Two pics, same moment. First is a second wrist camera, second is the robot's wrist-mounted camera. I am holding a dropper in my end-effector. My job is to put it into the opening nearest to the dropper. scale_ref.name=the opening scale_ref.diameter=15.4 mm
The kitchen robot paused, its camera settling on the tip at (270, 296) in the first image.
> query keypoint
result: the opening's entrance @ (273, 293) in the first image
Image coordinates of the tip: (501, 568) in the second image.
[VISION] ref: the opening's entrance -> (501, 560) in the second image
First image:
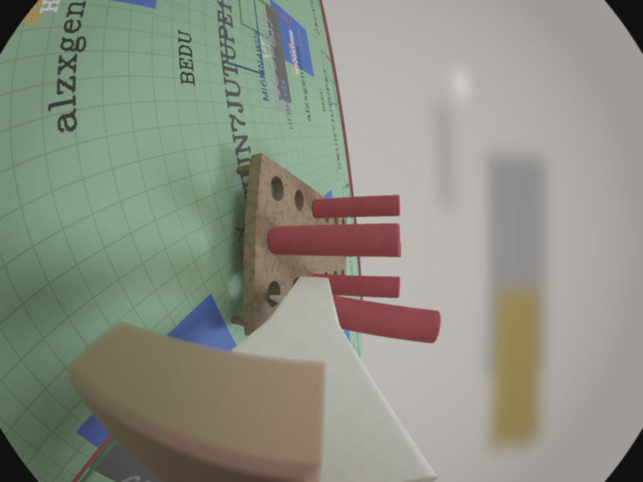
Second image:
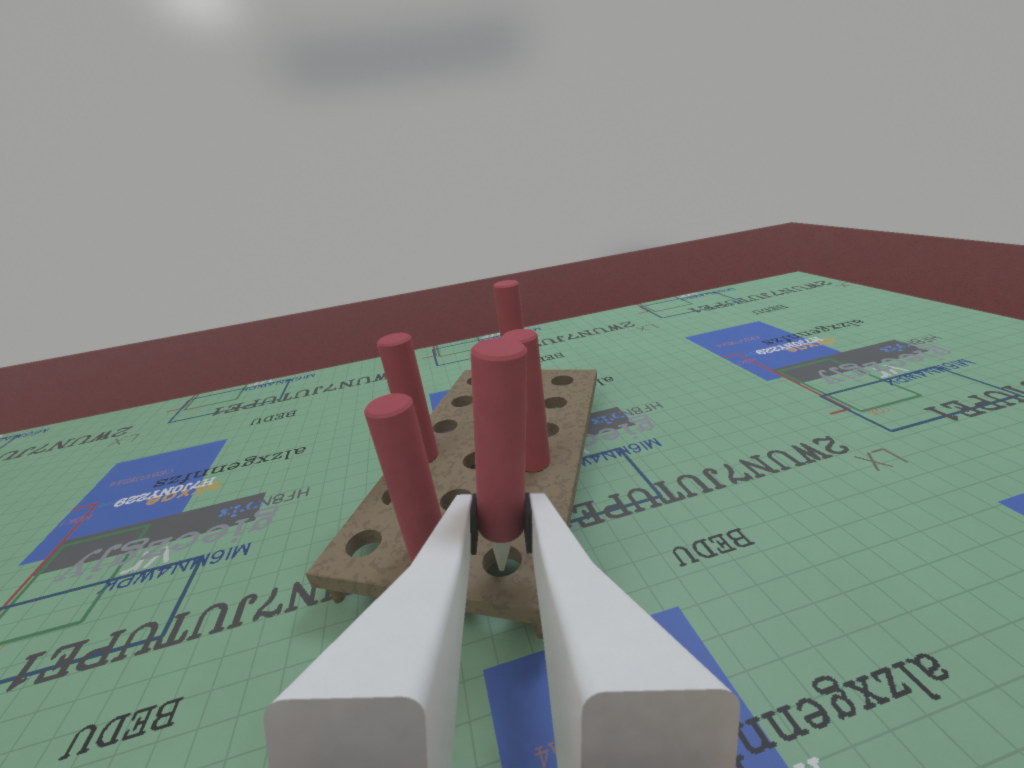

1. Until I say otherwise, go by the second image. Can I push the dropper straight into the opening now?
Not yet. Tilt the dropper's back end 7° left, pivoting on its tip. Shift the dropper 4.2 mm away from the camera. Then push it straight in.
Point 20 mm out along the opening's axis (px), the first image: (305, 297)
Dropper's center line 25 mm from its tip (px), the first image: (311, 306)
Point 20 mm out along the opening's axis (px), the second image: (494, 521)
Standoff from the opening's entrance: 0.3 mm
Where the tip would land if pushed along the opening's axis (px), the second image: (501, 569)
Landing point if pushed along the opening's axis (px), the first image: (270, 296)
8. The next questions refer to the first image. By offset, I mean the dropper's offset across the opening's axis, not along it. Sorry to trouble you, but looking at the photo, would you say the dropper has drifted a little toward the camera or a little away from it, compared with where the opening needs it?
toward
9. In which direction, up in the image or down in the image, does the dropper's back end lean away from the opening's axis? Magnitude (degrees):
Down, 6°
